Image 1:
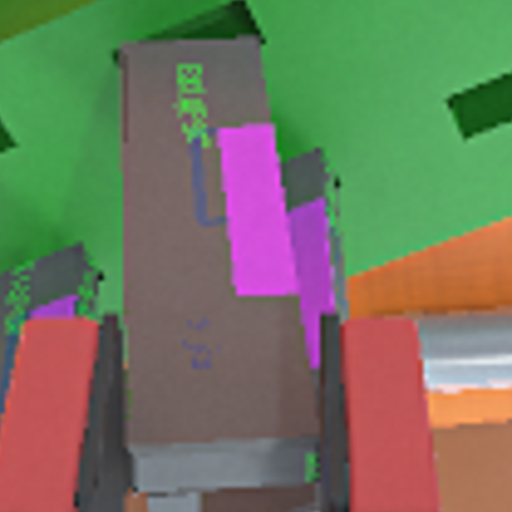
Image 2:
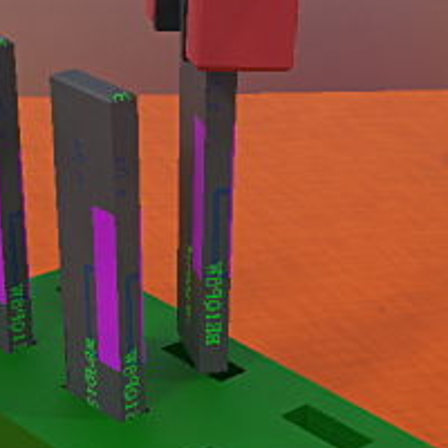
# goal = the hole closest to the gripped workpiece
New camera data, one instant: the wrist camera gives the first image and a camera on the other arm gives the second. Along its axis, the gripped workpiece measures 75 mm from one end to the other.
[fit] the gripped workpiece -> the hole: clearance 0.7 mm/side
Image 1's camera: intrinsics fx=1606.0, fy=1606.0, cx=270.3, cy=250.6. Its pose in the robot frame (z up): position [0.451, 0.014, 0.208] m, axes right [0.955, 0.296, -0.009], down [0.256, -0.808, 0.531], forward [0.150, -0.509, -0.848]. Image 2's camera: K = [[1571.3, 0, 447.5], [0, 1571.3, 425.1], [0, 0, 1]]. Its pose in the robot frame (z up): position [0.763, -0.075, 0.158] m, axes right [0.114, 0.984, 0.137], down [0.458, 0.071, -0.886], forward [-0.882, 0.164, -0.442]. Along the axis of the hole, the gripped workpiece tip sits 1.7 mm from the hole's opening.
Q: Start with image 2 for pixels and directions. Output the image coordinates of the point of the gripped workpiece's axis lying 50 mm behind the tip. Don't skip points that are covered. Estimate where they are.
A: (206, 125)

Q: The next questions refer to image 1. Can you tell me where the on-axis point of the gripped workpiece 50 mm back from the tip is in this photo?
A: (210, 299)

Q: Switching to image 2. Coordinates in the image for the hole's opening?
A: (203, 359)

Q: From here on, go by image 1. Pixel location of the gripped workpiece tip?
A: (189, 57)

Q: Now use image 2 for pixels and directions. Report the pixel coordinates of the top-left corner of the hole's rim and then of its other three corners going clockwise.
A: (160, 348), (187, 338), (247, 371), (220, 382)

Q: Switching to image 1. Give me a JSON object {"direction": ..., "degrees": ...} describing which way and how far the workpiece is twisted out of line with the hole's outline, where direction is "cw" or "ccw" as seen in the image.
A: {"direction": "cw", "degrees": 25}

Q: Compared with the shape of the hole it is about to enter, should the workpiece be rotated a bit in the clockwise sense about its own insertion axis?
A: No

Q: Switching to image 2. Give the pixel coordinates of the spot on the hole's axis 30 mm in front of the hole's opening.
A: (203, 225)

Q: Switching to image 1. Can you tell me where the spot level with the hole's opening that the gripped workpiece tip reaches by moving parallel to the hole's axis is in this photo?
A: (189, 51)

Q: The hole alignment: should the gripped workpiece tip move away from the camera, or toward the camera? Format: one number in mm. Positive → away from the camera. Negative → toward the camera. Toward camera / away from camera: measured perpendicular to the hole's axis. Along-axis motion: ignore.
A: -0.5

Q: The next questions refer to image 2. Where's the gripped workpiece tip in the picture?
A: (201, 353)

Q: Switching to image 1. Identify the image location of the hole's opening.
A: (188, 47)

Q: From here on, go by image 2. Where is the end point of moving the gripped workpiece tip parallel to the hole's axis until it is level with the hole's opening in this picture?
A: (201, 360)

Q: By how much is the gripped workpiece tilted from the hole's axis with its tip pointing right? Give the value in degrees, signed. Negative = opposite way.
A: -1

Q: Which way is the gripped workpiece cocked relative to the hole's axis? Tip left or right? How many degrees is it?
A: Left, 1°
